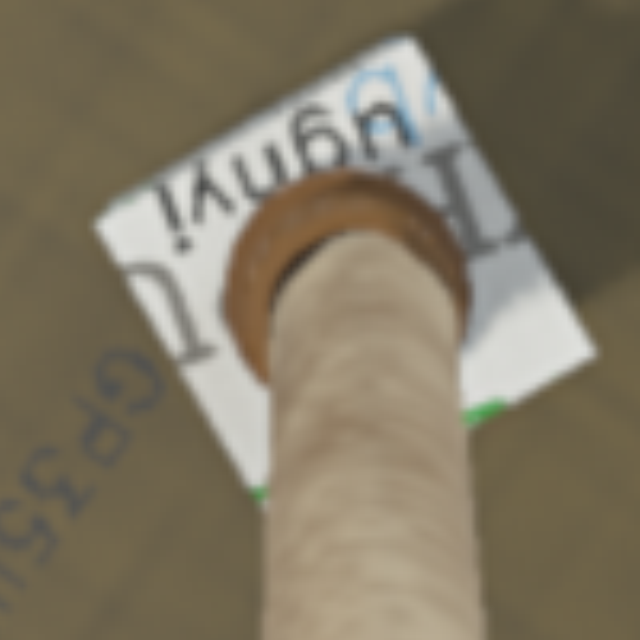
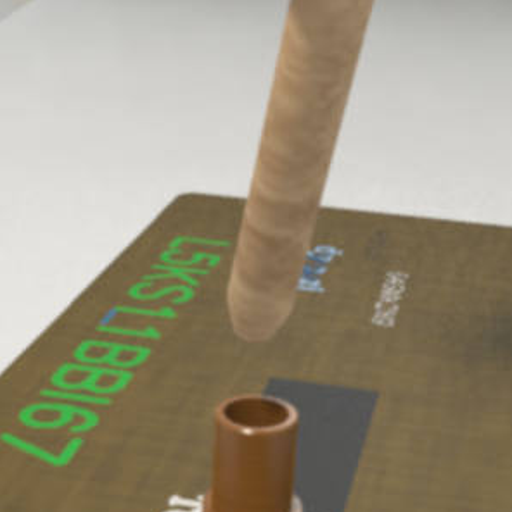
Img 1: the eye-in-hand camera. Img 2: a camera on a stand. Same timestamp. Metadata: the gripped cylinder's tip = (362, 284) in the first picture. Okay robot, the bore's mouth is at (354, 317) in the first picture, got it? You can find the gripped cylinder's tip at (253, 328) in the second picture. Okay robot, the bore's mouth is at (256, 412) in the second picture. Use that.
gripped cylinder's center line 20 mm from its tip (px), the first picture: (366, 413)
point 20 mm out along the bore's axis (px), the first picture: (362, 341)
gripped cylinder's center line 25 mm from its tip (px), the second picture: (276, 231)
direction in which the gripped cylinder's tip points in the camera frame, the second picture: [-0.15, 0.72, 0.67]
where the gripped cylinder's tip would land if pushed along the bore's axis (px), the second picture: (249, 404)
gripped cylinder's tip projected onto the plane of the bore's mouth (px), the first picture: (355, 267)

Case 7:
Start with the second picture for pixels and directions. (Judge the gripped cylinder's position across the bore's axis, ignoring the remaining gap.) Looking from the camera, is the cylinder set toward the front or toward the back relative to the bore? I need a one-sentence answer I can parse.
It is set toward the back.

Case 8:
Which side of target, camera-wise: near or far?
Far.

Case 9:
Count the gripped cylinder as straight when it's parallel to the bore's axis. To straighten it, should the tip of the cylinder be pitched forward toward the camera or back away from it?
The tip should be pitched forward toward the camera.

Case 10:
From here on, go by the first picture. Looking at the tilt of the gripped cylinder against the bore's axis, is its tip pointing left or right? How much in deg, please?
1° right
